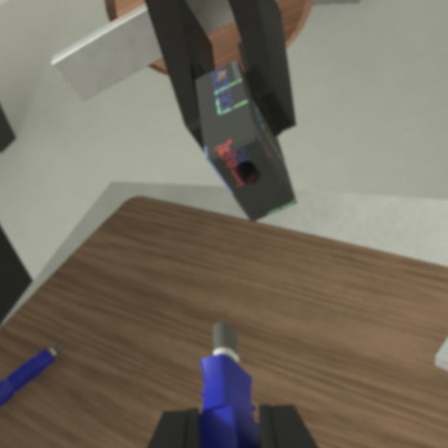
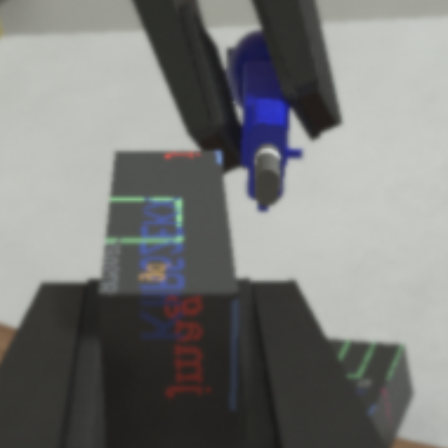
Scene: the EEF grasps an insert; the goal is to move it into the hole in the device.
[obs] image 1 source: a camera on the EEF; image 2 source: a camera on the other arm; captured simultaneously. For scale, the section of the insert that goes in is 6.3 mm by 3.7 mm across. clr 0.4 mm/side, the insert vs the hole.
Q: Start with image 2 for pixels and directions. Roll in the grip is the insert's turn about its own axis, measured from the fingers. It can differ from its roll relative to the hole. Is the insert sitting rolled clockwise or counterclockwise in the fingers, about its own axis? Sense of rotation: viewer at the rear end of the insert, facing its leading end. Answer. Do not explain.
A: counterclockwise
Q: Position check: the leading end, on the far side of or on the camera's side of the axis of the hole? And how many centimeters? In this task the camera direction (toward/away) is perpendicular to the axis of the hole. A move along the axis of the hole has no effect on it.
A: far side, 1.21 cm
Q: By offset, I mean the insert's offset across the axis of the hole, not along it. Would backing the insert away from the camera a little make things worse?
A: Yes
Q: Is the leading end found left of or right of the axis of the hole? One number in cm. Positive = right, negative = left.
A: 1.34
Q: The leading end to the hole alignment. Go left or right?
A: left
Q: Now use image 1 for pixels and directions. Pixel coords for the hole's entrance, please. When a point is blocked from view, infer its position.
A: (248, 172)
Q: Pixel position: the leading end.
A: (224, 329)
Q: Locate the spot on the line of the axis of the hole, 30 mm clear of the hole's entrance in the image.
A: (269, 276)
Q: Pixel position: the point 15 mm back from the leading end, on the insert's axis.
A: (228, 394)
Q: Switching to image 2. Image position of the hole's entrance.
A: (166, 212)
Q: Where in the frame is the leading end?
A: (267, 188)
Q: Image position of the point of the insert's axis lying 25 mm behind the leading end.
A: (265, 127)
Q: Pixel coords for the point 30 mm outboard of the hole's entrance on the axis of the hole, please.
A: (166, 121)
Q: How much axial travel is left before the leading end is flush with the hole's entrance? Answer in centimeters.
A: 2.97 cm
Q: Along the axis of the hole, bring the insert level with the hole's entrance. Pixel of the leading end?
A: (288, 287)
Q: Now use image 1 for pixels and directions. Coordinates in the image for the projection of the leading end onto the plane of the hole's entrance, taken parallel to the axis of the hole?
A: (211, 227)
